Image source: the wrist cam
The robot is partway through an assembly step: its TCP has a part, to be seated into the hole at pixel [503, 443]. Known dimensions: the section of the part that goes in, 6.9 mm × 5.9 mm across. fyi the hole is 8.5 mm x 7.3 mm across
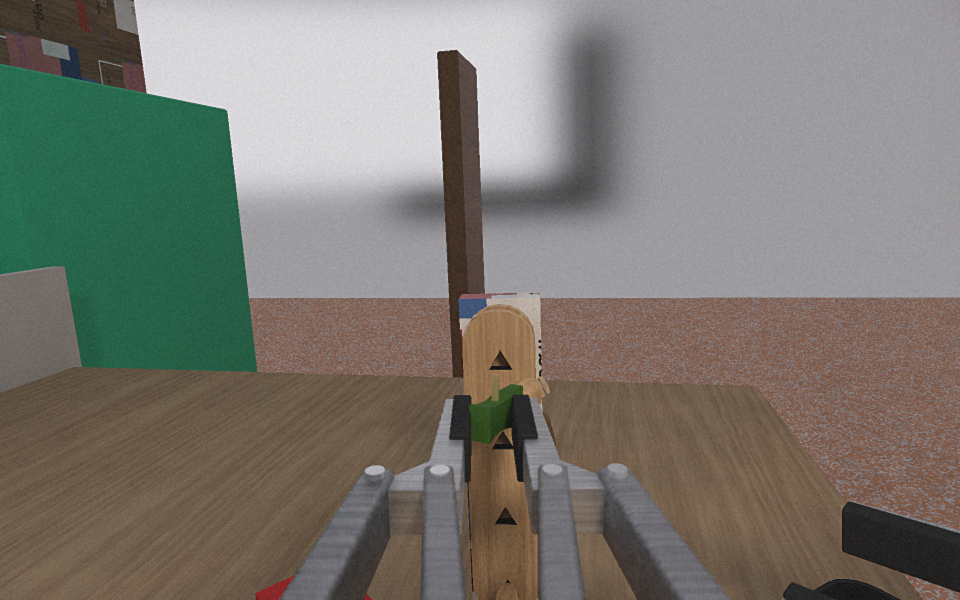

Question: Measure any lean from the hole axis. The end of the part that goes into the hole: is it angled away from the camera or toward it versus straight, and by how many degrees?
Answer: Away from the camera, 5.4°
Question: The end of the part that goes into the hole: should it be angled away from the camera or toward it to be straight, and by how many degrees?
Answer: Toward the camera, 5.4°
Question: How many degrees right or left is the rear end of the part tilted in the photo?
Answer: 21.4° left.
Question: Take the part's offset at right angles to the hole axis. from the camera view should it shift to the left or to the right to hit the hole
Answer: to the left
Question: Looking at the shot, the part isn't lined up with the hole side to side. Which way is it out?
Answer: Right
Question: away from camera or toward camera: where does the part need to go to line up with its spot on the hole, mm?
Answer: away from camera, 26 mm
